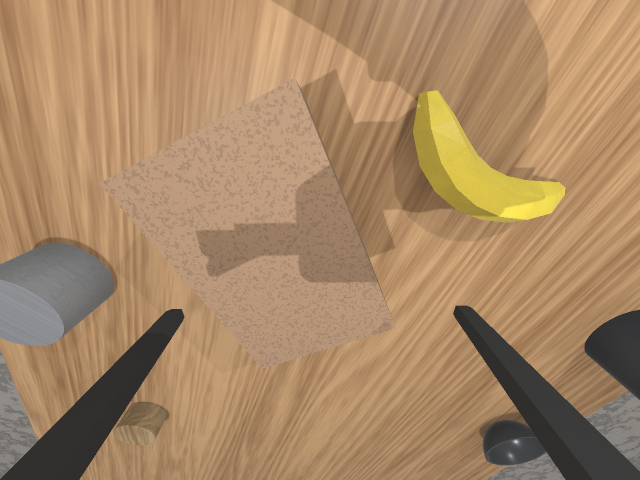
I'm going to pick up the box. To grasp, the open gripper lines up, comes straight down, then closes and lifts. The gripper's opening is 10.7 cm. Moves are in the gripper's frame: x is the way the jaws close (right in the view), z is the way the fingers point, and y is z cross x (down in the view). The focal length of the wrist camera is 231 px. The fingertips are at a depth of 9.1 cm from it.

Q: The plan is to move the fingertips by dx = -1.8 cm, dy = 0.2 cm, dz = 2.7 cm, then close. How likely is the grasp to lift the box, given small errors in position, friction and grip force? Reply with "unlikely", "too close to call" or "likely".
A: likely
